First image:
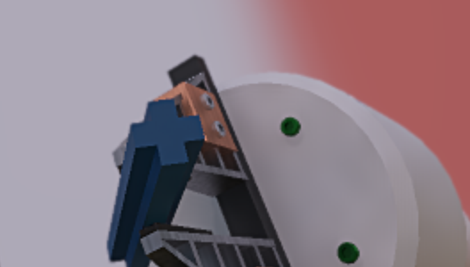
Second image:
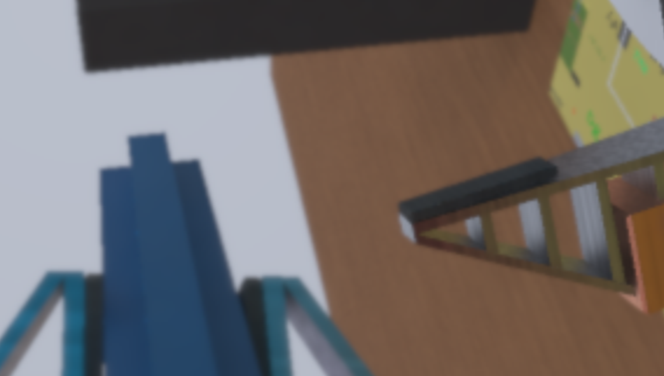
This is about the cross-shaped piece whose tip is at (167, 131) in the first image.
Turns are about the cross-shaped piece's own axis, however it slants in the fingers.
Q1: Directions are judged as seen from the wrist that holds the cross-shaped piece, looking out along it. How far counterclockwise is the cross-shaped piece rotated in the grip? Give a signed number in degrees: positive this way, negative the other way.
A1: 7
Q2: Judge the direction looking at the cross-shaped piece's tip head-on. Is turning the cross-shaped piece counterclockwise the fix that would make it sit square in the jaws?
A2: Yes
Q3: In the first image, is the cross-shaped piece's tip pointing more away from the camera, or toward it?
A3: Toward
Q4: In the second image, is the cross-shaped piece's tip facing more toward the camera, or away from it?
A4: Away
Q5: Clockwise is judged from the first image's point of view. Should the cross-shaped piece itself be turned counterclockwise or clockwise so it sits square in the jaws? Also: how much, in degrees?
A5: Counterclockwise, 7°
